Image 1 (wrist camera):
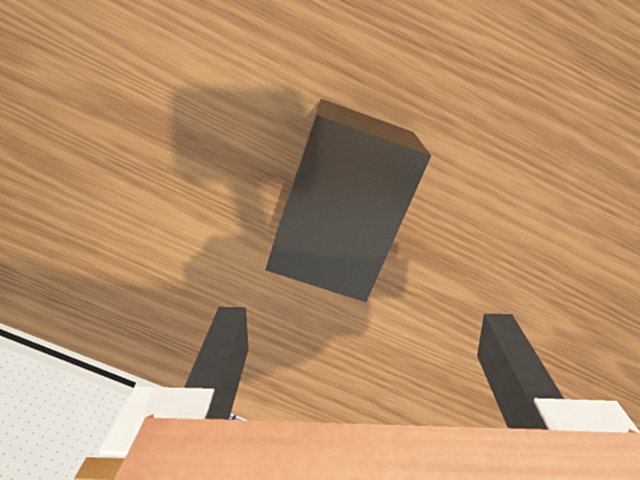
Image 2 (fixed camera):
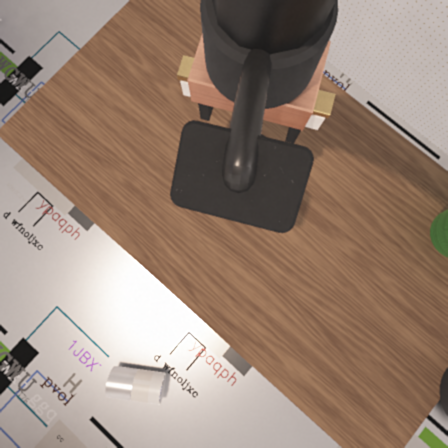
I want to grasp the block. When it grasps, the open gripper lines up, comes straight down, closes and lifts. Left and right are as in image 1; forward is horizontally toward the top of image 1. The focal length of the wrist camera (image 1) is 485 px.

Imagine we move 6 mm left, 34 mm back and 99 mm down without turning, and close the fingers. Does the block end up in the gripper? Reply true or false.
false

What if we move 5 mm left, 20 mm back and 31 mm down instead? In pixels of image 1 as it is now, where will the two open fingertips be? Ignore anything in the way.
(250, 327) and (437, 332)

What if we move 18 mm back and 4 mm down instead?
(252, 366) and (469, 372)
